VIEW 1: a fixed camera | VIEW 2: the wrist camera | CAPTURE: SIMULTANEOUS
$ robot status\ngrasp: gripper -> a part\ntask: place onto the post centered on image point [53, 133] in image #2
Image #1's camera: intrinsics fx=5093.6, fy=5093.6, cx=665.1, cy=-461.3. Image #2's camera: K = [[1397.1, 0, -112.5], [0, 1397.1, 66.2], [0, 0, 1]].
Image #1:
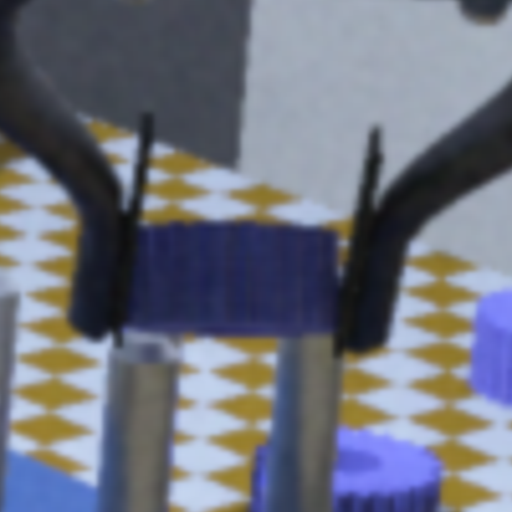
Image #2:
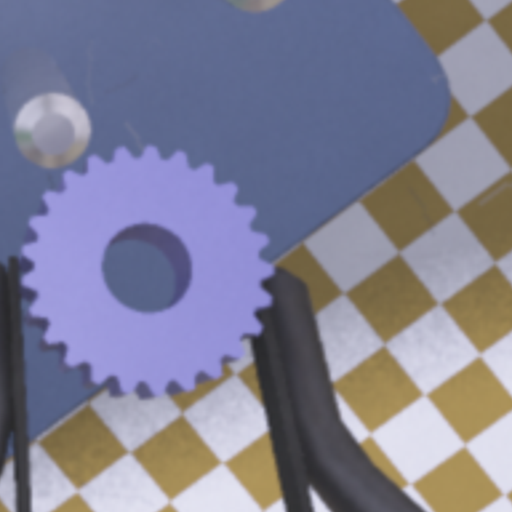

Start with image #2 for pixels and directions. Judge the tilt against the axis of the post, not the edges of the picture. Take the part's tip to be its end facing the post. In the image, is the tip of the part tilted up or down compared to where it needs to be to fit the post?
down

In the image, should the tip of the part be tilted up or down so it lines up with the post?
up

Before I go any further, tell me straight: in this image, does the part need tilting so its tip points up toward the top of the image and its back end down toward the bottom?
Yes

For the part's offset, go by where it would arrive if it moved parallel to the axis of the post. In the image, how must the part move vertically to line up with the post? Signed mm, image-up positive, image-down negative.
+14.0 mm

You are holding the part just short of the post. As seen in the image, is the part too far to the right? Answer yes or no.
Yes

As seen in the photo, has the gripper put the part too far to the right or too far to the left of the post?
It has put it too far to the right.
